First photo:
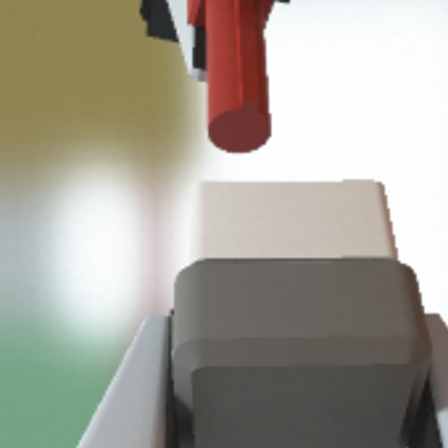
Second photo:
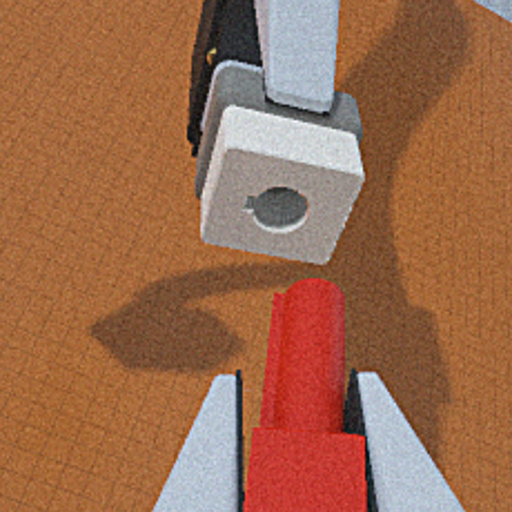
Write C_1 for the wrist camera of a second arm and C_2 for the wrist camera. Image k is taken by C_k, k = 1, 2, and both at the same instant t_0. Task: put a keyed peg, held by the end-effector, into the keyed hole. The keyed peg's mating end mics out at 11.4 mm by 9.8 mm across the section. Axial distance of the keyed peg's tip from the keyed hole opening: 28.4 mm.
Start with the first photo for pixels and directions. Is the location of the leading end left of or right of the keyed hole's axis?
Left
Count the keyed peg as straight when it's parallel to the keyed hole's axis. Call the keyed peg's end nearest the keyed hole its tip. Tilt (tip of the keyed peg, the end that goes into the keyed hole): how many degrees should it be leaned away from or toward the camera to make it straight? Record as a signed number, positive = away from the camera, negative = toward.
-7°
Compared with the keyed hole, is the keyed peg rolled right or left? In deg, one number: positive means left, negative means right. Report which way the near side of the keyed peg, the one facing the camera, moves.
-14
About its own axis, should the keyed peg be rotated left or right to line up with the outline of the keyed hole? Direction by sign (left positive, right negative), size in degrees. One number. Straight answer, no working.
14
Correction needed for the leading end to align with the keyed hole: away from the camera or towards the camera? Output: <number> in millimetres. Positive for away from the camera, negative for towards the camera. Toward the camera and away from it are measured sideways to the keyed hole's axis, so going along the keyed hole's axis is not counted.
-2
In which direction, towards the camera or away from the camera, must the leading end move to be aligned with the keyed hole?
Towards
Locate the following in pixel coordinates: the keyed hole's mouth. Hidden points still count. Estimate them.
x=283, y=254
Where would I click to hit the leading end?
x=239, y=132
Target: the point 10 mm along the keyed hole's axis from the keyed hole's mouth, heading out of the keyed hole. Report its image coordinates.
x=279, y=201
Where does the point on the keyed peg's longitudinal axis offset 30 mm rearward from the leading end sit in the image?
x=234, y=5
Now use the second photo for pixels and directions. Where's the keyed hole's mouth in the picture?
x=280, y=210
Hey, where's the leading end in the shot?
x=314, y=301
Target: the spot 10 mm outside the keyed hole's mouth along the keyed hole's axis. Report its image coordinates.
x=282, y=245
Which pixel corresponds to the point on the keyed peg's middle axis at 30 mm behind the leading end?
x=306, y=457
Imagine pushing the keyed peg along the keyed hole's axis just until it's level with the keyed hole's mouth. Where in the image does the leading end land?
x=302, y=192
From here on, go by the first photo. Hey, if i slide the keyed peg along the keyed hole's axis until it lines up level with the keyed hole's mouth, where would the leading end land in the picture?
x=244, y=269
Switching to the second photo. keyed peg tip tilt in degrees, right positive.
7
